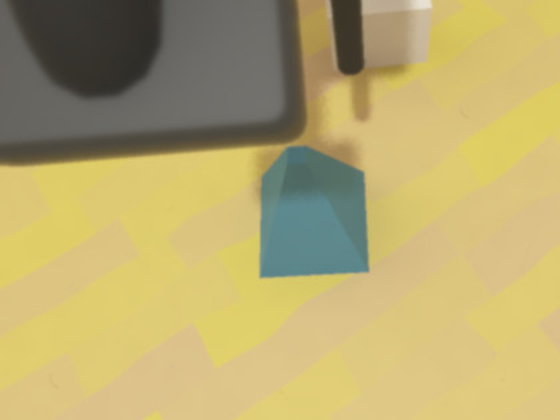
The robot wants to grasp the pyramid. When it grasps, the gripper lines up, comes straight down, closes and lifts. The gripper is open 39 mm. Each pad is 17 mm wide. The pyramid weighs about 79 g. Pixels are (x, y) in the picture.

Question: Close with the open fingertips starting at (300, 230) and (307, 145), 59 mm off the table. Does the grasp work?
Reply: Yes
